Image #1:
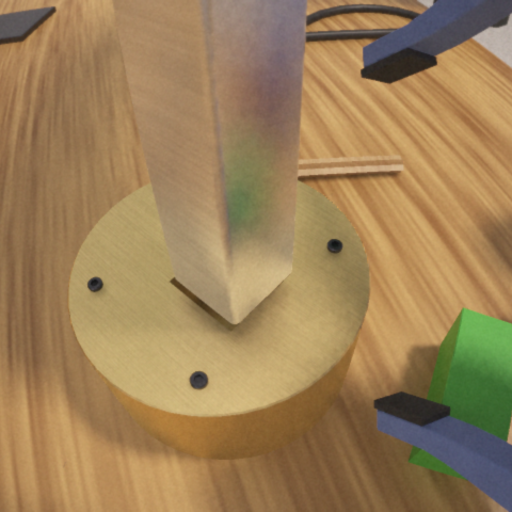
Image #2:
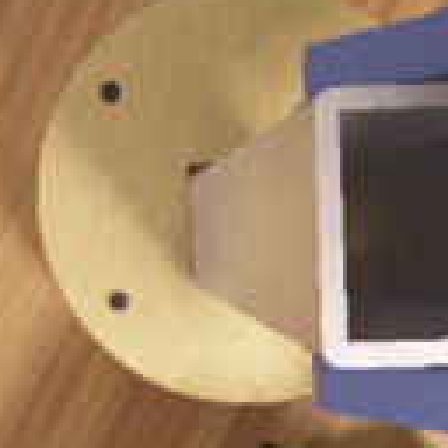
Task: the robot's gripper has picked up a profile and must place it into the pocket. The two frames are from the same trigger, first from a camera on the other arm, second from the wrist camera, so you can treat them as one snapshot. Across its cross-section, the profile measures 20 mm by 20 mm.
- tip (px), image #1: [233, 273]
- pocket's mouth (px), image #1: [229, 278]
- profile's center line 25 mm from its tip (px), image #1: [225, 194]
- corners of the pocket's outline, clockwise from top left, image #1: [168, 281], [228, 232], [290, 274], [231, 331]
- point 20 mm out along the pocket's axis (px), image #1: [222, 221]
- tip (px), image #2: [248, 231]
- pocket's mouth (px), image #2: [247, 219]
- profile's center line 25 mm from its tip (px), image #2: [270, 230]
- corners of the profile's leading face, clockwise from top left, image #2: [188, 176], [303, 171], [307, 286], [193, 291]
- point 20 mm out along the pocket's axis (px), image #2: [263, 216]
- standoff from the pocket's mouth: 4 mm
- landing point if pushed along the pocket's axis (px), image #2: [244, 231]
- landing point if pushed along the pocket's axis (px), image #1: [234, 283]
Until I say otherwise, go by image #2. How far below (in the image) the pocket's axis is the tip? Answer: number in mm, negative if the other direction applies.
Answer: 2
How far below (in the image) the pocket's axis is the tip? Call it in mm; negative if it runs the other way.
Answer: 2
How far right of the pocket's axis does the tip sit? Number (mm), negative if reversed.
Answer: 0
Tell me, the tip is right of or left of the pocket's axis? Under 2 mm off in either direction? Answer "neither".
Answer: neither
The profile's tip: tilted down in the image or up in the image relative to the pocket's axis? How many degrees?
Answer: 1 deg up
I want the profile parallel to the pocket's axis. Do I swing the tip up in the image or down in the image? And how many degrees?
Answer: 1 deg down
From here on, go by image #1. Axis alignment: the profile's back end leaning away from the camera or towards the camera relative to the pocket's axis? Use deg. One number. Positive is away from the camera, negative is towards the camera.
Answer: 0
